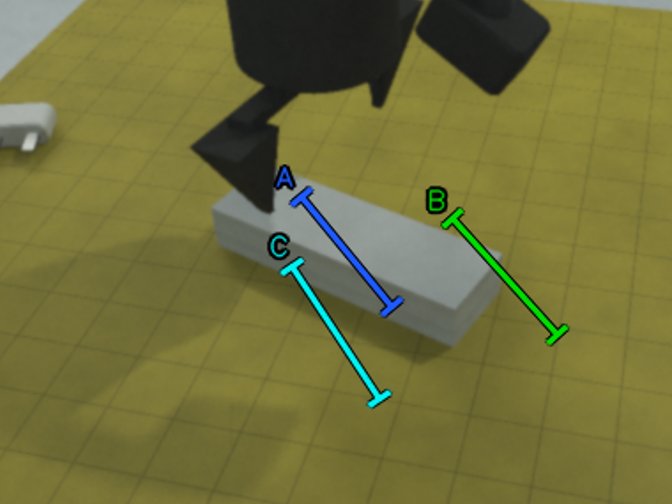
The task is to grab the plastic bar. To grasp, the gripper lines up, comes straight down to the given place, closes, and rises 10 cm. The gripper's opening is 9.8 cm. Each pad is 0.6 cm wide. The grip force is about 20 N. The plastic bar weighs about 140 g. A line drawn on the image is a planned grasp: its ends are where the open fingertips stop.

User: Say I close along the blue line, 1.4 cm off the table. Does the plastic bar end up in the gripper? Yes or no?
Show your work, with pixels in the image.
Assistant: Open fingertips: (301, 196) and (391, 306)
Way in: a finger hits the plastic bar at (303, 179).
Answer: No
